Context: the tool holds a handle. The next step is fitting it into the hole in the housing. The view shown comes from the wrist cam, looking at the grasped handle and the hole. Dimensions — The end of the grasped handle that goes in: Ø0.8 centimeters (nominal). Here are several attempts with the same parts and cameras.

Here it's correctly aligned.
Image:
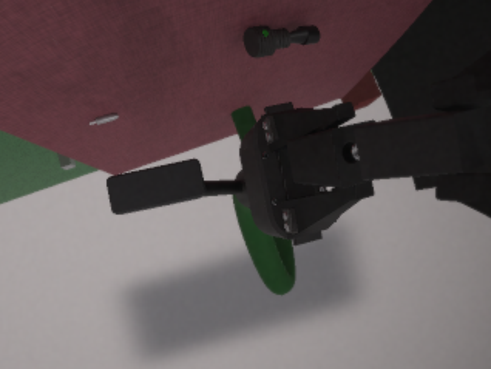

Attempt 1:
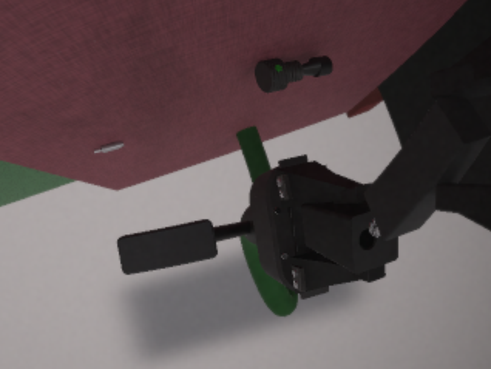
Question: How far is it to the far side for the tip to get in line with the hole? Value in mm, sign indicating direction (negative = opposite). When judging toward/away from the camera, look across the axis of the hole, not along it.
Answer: 4.7

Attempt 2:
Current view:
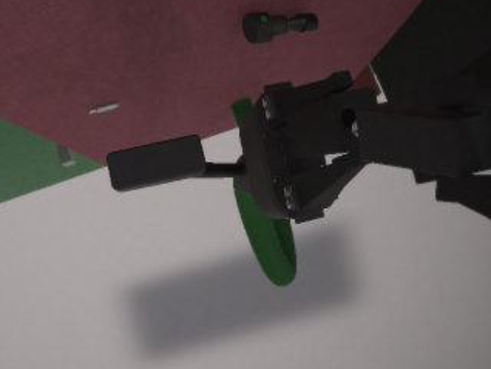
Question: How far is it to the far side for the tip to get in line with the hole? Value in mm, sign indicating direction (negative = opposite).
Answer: 1.4

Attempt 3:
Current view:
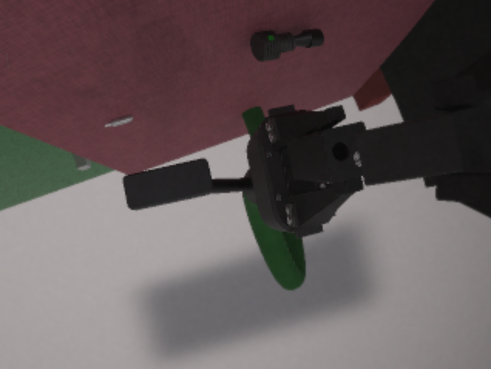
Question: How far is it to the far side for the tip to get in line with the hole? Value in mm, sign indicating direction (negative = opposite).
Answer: 2.5

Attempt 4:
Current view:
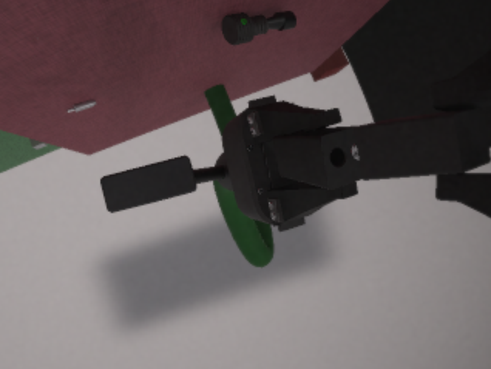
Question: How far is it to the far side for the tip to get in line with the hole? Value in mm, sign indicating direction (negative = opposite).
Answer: 3.3
